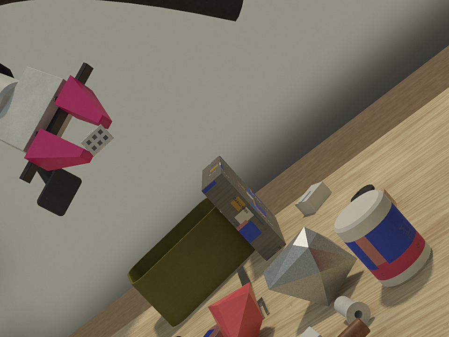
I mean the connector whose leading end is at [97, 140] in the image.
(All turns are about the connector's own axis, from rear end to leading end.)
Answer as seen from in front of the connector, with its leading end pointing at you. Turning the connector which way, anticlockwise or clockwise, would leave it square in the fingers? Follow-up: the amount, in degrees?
19 degrees anticlockwise
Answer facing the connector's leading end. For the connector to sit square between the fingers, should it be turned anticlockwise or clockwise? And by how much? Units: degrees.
19 degrees anticlockwise
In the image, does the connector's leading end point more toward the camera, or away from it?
toward
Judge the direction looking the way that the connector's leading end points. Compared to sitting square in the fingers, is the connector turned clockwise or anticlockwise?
anticlockwise
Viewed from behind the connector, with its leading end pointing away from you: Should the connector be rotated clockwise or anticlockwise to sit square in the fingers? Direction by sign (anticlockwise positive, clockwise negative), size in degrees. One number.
-19
